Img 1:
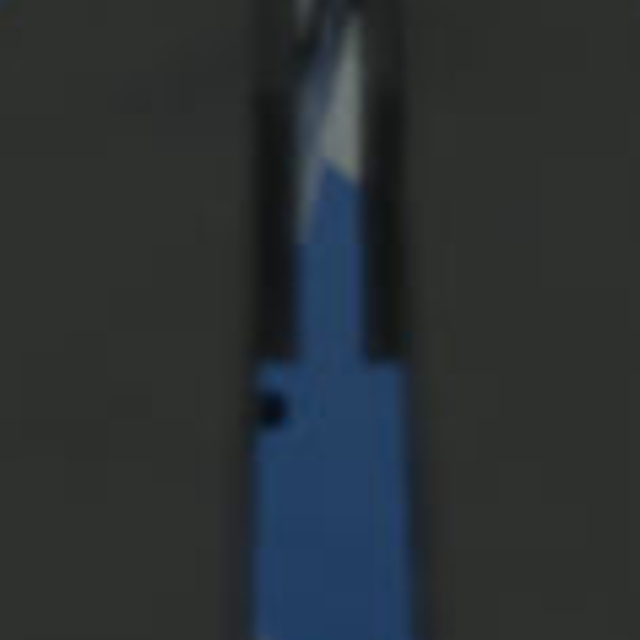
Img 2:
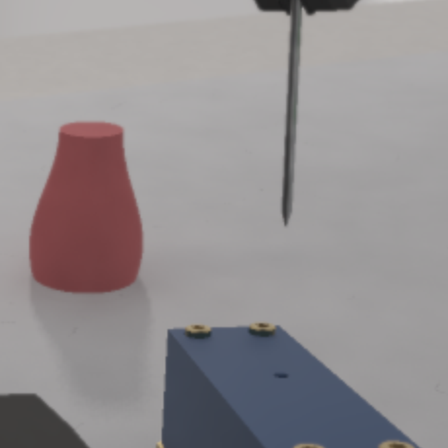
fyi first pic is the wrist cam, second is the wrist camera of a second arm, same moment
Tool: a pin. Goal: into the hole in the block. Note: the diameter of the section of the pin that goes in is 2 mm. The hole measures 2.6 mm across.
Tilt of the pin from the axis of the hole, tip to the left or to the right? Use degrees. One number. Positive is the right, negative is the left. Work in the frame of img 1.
-3
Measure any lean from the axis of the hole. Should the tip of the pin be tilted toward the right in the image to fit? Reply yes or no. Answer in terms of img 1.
yes
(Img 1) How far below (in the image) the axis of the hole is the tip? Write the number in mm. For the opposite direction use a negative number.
-1.3
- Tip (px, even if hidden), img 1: [279, 267]
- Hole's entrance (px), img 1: [268, 408]
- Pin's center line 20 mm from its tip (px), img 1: [297, 175]
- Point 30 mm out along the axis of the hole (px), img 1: [259, 288]
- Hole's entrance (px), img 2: [281, 375]
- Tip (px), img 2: [285, 227]
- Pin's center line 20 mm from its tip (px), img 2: [291, 117]
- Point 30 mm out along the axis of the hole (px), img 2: [295, 224]
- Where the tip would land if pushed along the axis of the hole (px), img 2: [272, 375]
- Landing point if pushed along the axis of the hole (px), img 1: [286, 387]
